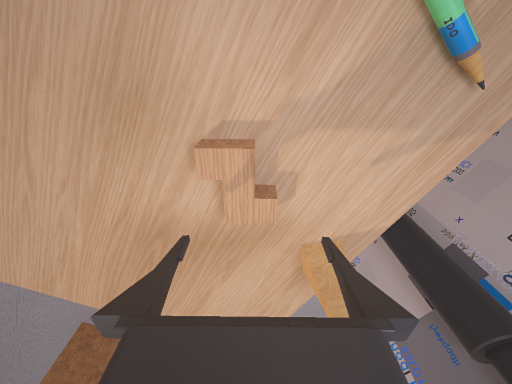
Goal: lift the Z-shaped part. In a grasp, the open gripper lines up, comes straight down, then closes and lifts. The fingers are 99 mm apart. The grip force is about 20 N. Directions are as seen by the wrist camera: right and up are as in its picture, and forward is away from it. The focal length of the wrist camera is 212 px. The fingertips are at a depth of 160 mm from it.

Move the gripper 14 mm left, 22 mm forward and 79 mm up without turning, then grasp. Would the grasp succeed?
No.
